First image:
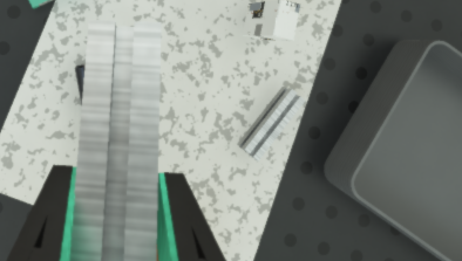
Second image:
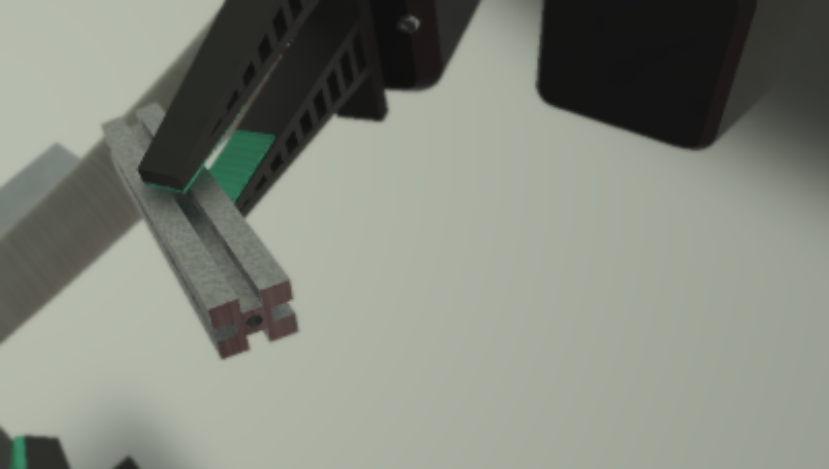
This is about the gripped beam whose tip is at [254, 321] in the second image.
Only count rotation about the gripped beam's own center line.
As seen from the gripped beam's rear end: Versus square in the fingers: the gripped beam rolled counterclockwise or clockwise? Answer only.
counterclockwise
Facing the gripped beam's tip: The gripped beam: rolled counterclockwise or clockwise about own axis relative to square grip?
clockwise
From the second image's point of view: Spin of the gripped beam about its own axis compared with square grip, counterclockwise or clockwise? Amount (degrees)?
clockwise, 5.9 degrees
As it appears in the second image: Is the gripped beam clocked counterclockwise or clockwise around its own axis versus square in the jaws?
clockwise
